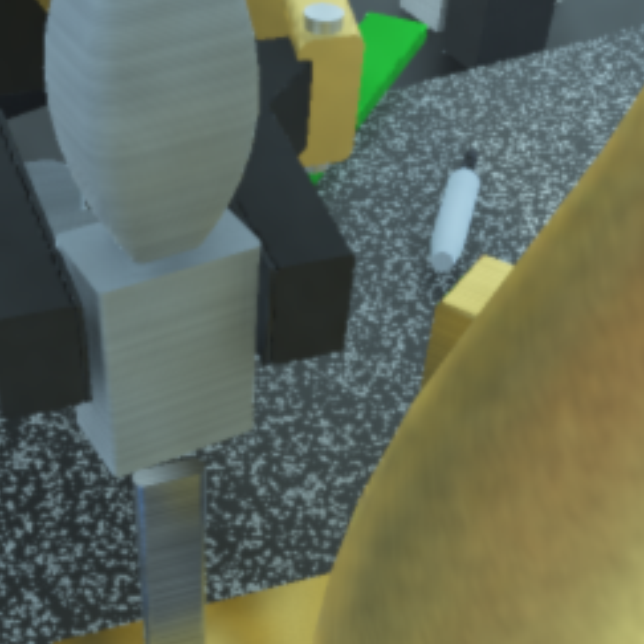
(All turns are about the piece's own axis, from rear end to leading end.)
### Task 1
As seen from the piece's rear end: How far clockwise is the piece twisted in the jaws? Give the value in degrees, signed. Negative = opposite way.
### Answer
-10.0
